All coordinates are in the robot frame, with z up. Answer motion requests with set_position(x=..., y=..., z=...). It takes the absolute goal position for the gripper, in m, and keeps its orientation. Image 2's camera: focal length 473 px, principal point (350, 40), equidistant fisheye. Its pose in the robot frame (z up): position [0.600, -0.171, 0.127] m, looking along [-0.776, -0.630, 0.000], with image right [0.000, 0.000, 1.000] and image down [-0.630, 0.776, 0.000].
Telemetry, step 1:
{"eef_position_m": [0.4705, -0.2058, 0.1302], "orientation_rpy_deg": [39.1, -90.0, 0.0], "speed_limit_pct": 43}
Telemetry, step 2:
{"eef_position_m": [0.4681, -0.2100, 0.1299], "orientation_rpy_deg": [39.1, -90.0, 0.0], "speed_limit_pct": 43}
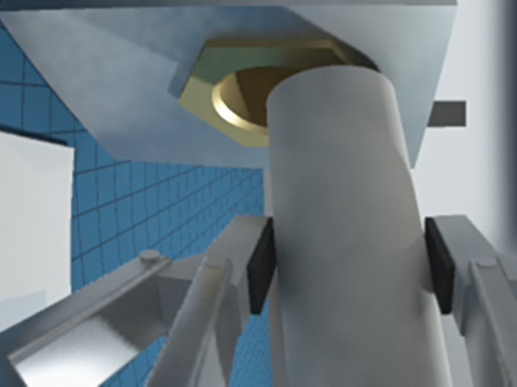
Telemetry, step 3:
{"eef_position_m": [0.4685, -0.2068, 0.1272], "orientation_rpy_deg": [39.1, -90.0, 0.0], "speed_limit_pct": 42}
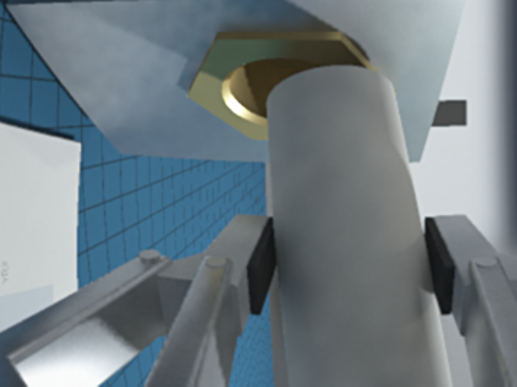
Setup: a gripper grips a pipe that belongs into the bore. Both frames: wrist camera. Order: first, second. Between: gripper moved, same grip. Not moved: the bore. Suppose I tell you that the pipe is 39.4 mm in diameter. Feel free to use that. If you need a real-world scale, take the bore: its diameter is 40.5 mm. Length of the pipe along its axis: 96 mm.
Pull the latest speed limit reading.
42%
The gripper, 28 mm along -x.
set_position(x=0.4405, y=-0.2068, z=0.1272)
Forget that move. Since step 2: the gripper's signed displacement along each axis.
[0.0004, 0.0032, -0.0027]
